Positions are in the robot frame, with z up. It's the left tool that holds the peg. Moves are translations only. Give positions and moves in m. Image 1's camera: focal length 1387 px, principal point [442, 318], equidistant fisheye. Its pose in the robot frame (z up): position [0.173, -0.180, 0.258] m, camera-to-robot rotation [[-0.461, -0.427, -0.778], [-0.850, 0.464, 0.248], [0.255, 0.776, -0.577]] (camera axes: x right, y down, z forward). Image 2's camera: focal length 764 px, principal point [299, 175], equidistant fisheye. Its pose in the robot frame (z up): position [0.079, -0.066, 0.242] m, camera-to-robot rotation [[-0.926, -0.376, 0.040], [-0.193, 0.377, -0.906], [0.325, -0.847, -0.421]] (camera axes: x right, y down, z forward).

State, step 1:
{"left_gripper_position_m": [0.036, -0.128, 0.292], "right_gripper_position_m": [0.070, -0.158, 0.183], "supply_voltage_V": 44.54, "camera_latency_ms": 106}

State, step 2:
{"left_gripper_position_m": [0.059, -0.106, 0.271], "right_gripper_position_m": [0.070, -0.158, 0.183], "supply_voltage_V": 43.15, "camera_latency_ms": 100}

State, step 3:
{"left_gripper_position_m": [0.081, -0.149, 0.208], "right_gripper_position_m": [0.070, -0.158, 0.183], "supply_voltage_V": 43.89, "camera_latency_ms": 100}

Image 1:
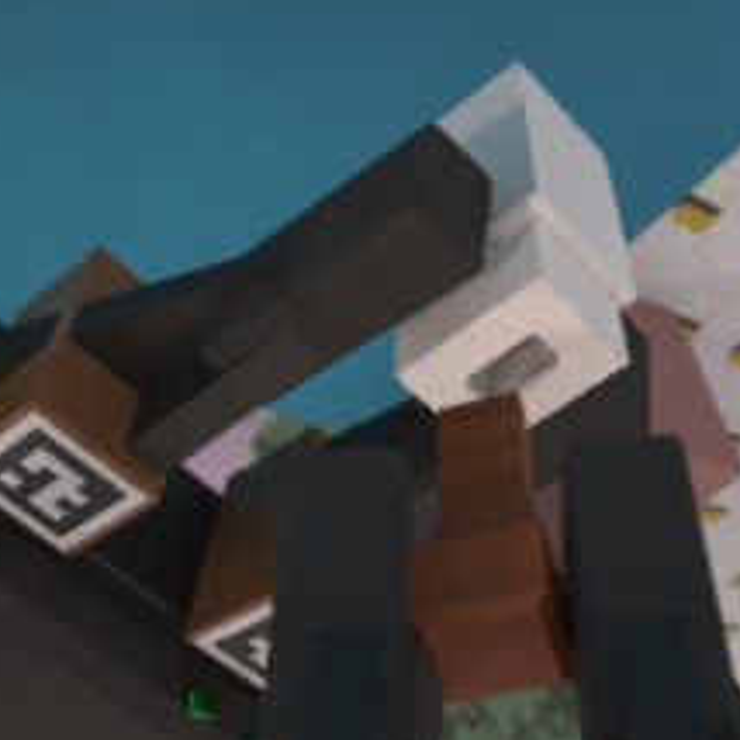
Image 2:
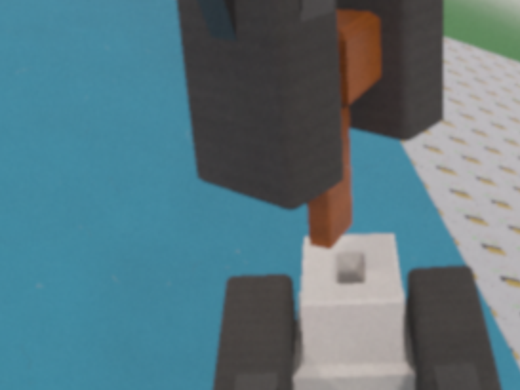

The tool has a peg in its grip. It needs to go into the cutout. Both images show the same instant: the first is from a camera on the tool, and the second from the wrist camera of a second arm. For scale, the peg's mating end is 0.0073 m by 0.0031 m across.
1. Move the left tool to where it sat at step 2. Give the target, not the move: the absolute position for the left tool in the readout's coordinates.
[0.059, -0.106, 0.271]

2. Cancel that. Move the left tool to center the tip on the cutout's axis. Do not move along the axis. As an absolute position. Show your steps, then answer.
Now at [0.081, -0.149, 0.208]
Move by [-0.002, -0.002, 0.001]
x: 0.081 - 0.002 = 0.079
y: -0.149 - 0.002 = -0.151
z: 0.208 + 0.001 = 0.209
Answer: [0.079, -0.151, 0.209]
